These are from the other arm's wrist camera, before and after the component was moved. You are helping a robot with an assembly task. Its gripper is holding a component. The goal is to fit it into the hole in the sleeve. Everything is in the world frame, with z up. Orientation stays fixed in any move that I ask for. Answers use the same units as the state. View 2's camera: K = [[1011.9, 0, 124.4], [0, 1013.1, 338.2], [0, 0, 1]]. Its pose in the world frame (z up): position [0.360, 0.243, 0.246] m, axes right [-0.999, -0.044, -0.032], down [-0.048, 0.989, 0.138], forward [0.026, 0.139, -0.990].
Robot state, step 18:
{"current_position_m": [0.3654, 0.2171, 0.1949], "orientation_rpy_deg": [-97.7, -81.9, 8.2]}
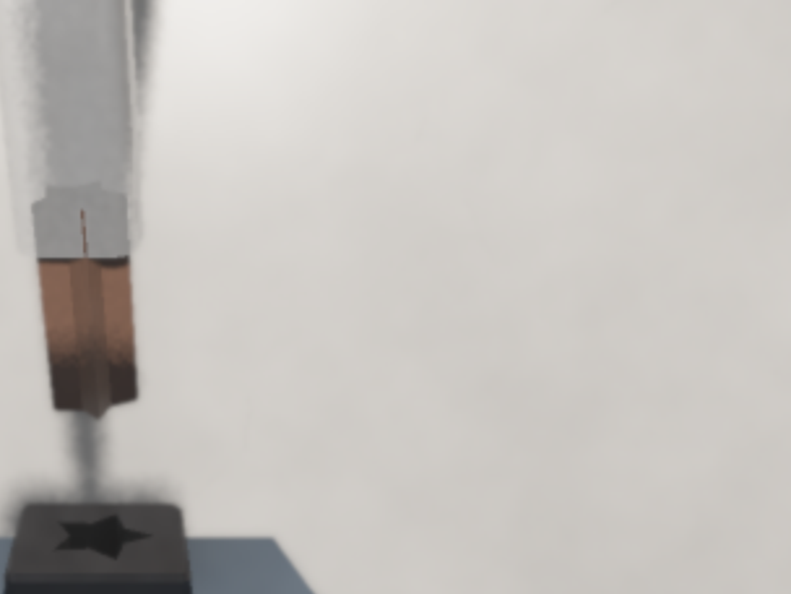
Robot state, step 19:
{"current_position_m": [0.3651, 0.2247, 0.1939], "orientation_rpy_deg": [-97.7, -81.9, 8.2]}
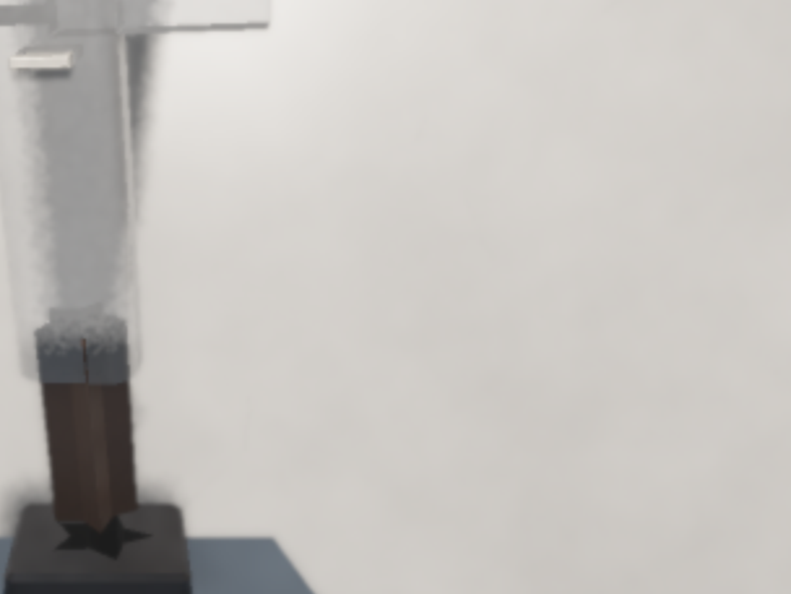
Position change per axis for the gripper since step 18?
[-0.0003, 0.0076, -0.0010]
